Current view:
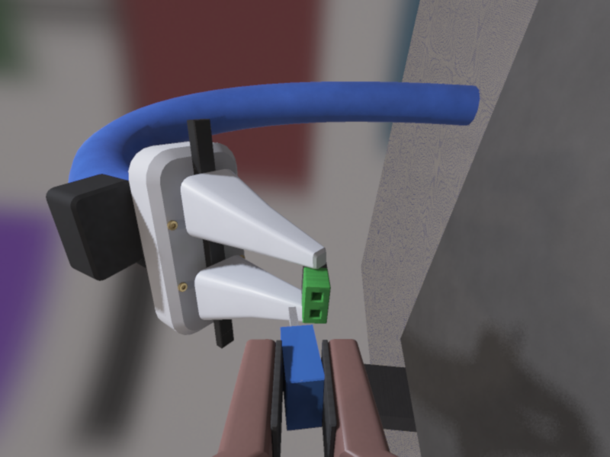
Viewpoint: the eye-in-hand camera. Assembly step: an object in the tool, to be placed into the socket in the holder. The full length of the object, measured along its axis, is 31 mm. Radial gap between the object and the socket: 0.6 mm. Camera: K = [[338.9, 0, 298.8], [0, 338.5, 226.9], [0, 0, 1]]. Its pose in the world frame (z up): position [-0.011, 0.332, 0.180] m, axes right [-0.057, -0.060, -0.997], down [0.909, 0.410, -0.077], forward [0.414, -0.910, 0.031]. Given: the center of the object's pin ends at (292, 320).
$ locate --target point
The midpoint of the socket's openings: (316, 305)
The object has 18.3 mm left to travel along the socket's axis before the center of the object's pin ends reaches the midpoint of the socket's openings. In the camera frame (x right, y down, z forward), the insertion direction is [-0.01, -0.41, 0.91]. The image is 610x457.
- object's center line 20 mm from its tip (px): (299, 369)
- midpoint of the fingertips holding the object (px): (301, 365)
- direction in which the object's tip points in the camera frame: [-0.12, -0.42, 0.90]
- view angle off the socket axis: 38°
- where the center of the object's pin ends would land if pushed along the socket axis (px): (292, 287)
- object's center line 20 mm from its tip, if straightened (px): (291, 369)
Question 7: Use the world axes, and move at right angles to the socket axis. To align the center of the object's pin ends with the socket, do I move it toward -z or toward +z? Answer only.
-z
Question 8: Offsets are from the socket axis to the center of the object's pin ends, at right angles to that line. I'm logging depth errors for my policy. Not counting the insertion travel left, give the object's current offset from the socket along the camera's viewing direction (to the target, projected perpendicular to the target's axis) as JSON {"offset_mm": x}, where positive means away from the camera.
{"offset_mm": -8.9}
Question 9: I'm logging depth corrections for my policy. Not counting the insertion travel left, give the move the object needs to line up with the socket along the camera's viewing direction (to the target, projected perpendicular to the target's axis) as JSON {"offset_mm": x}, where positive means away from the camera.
{"offset_mm": 8.9}
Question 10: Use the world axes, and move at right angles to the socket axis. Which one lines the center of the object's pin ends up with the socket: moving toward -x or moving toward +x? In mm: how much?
+x, 8.0 mm
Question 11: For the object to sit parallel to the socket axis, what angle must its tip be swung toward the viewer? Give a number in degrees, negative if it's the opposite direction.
-1
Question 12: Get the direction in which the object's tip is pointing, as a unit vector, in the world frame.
[0.00, -0.98, 0.18]
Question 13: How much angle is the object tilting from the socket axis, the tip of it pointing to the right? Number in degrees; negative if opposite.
-6
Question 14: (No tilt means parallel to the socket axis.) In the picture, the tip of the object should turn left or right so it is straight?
right
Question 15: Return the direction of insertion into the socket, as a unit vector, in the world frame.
[0.00, -1.00, 0.07]
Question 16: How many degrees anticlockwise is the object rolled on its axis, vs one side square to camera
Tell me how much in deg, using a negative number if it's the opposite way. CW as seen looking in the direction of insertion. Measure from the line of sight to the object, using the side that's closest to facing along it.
-7
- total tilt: 6°
